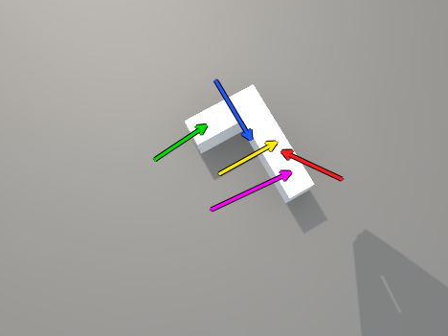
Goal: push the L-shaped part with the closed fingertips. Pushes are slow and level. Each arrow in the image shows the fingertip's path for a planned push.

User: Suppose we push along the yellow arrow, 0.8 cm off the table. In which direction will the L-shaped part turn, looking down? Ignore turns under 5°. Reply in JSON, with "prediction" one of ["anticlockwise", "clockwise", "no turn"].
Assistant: {"prediction": "anticlockwise"}
